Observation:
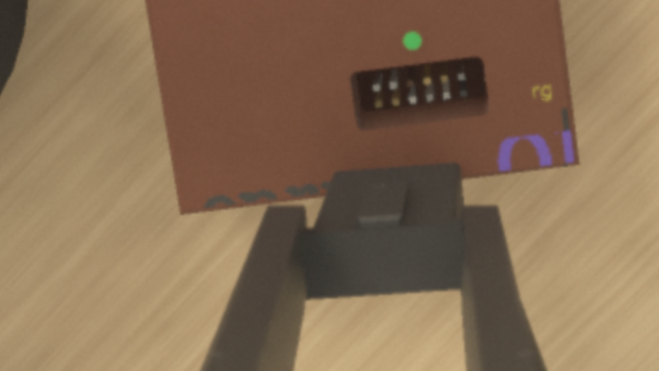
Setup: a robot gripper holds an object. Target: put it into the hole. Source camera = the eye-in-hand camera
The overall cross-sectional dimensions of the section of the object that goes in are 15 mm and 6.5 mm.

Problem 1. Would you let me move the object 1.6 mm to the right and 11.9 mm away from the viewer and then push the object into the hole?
No. That move goes the wrong way. Swing the object's tail end 2° to the right, pivoting on its leading end. Twist it 2° anticlockwise, as seen from its tail end. Move the object 1.6 mm to the right and 11.9 mm toward the viewer. Then push it straight in.

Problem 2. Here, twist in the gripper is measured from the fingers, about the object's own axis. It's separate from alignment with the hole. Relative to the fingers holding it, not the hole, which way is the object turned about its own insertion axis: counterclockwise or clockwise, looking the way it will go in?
Counterclockwise

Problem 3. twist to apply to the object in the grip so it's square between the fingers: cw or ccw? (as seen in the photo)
cw

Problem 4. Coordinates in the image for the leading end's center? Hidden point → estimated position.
(398, 192)

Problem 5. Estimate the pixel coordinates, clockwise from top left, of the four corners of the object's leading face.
(332, 170), (460, 161), (465, 214), (338, 223)

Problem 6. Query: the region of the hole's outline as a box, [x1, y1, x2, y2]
[348, 55, 490, 131]

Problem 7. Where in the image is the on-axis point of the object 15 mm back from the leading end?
(389, 237)

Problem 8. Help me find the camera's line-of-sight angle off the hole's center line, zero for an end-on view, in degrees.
14

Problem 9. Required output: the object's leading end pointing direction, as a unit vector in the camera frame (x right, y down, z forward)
[0.06, -0.15, 0.99]

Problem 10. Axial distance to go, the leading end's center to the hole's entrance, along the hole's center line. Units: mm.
Hard to tell when looking along the axis: roughly 0 to 6 mm. A look from the side would help.

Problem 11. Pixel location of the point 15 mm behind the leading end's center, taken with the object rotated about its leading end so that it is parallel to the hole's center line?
(395, 236)

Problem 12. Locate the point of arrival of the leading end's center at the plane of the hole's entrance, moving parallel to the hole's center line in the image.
(399, 191)

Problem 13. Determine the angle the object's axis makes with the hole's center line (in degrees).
2

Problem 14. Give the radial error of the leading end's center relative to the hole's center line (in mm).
12.0
